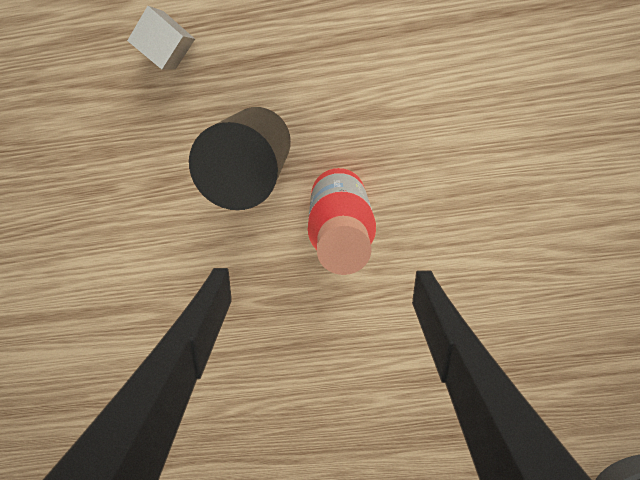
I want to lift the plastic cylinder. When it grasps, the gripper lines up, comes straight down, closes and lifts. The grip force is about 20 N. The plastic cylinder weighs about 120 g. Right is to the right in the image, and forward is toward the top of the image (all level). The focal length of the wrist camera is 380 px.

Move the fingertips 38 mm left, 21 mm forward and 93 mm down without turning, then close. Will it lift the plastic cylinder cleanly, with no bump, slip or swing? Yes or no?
Yes
